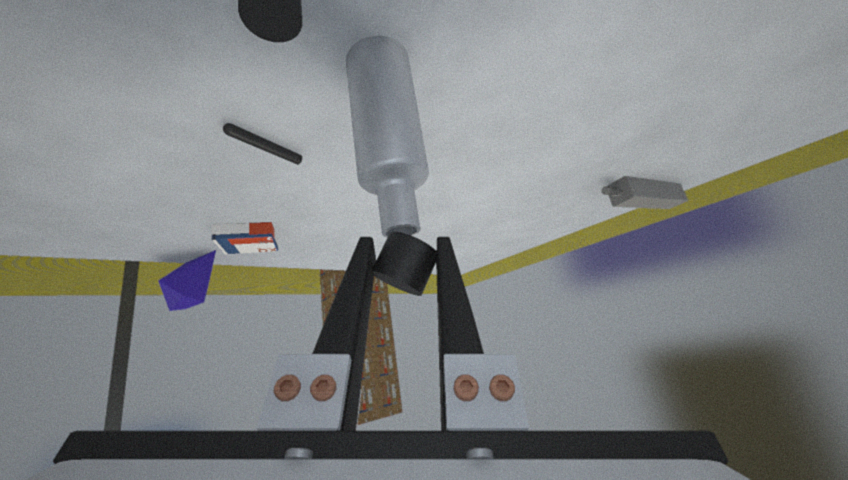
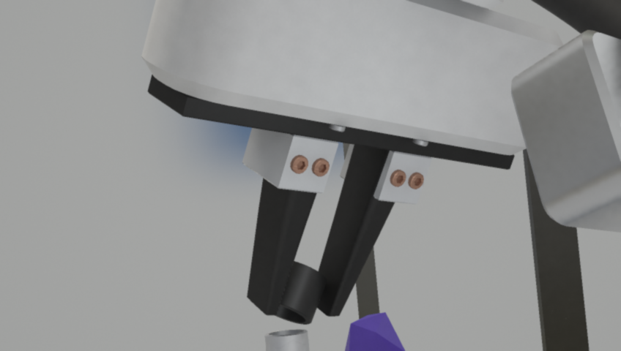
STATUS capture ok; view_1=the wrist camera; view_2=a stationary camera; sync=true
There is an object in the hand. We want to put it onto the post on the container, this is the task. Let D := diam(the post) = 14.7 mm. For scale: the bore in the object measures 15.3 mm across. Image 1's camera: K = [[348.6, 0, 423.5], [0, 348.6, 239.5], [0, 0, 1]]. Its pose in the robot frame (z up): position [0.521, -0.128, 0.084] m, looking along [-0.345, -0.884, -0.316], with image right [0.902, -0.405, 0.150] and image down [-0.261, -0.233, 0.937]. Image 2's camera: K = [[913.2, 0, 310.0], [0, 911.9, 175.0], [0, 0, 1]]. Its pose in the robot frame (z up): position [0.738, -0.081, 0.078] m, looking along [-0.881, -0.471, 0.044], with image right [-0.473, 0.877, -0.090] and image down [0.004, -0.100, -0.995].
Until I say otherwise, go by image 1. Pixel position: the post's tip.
(401, 232)
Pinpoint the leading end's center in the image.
(414, 244)
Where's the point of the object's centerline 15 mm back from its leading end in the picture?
(396, 282)
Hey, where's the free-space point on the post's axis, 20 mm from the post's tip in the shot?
(408, 284)
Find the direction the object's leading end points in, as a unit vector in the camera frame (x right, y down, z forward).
[0.40, -0.87, 0.29]
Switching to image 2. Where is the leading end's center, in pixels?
(284, 312)
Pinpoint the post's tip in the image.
(286, 332)
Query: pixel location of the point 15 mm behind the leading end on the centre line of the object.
(299, 272)
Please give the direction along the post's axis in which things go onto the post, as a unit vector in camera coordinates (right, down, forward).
[0.09, 1.00, -0.04]
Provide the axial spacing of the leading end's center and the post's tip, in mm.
7 mm
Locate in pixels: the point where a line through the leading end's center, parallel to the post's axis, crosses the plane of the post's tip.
(286, 334)
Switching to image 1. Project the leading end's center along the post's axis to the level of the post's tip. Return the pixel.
(411, 225)
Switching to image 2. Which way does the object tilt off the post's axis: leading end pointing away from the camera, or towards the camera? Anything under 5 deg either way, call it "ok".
Towards
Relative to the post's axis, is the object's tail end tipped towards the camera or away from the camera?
Away
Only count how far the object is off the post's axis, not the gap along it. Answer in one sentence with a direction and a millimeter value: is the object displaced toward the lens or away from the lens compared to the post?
It is displaced 7 mm toward the lens.
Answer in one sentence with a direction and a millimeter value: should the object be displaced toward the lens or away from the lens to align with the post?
It should be displaced 7 mm away from the lens.
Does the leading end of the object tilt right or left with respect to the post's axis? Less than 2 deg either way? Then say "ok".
Left
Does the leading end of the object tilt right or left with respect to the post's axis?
Left
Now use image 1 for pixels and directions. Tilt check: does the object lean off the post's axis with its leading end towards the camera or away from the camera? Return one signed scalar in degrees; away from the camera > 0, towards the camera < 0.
0
